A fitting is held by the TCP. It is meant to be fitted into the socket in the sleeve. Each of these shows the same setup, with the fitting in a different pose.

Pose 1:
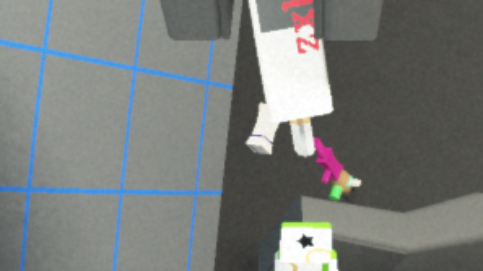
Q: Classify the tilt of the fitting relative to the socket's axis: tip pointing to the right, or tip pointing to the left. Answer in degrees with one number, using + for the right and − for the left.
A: 8
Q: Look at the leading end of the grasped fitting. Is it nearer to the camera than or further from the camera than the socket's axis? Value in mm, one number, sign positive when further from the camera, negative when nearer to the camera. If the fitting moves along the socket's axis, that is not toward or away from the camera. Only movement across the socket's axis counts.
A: 9
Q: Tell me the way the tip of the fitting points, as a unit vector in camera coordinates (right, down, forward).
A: [0.13, 0.90, 0.42]

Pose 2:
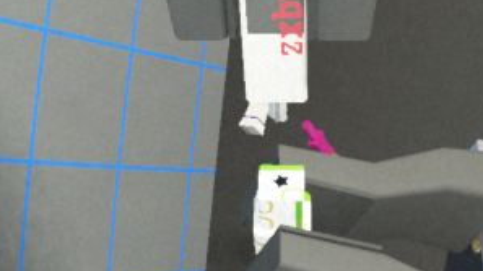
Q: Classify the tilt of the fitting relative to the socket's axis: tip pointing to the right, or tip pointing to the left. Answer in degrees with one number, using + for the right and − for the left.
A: 0
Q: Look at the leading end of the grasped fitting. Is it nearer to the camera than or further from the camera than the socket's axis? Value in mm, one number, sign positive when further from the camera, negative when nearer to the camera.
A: 0
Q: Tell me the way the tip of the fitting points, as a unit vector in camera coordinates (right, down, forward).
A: [0.00, 0.72, 0.70]

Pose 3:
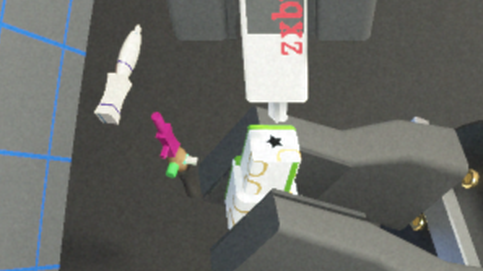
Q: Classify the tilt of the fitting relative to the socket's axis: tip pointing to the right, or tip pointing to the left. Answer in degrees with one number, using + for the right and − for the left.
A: 11
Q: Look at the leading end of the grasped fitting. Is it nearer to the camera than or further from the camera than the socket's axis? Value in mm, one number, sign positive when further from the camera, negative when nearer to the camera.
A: 1
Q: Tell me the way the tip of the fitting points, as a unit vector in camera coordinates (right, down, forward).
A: [0.00, 0.72, 0.70]

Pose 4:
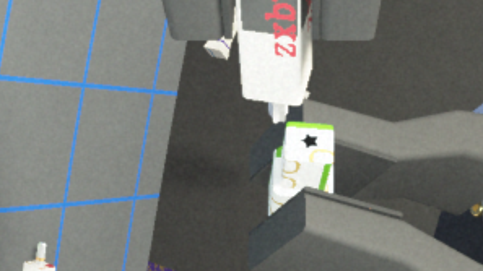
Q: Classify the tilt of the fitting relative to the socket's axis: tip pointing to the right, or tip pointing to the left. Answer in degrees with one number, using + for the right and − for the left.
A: 8
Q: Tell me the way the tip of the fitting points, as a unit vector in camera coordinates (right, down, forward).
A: [0.00, 0.72, 0.70]

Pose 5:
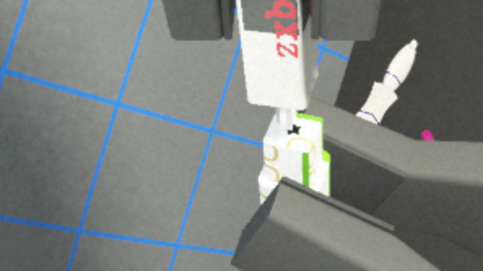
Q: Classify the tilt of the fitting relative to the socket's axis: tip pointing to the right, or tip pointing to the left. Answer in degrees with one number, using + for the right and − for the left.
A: 1
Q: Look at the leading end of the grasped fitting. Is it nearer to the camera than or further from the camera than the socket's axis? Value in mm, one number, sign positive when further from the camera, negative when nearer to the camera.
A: 0
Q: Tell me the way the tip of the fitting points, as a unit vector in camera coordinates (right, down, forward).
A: [0.04, 0.76, 0.64]

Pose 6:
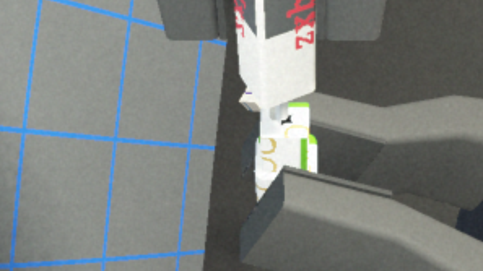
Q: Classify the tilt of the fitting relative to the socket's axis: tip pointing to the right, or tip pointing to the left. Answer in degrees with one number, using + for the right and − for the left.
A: 0
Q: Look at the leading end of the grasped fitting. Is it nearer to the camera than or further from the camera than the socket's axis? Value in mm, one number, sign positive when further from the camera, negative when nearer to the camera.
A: -3
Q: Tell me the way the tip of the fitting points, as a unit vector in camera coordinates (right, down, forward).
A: [0.00, 0.72, 0.70]

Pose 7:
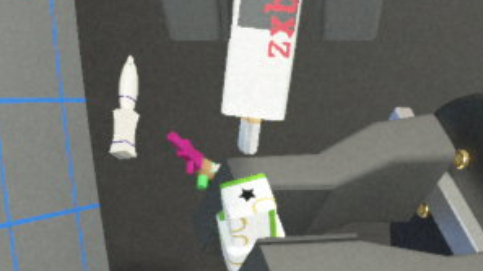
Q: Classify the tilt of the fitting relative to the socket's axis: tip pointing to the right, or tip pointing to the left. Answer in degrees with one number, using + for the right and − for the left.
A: -10
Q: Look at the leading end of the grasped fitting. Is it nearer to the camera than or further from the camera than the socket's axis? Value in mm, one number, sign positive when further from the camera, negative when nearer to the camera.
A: -3
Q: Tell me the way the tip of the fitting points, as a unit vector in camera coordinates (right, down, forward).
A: [-0.14, 0.89, 0.43]

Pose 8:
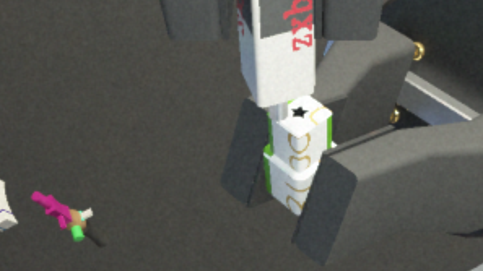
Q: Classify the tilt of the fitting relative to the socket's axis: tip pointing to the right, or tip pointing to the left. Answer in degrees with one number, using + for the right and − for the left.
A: -1
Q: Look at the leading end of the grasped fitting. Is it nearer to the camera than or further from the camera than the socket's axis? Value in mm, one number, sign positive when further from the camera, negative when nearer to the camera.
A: -4
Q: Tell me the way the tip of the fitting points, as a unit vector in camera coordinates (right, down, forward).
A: [0.00, 0.72, 0.70]
